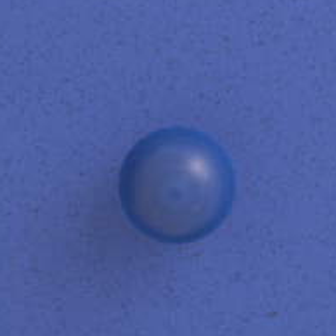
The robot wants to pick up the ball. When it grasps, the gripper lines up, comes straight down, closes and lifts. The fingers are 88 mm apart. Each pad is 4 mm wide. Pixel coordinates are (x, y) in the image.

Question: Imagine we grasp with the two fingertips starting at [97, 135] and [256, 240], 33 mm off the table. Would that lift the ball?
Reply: Yes
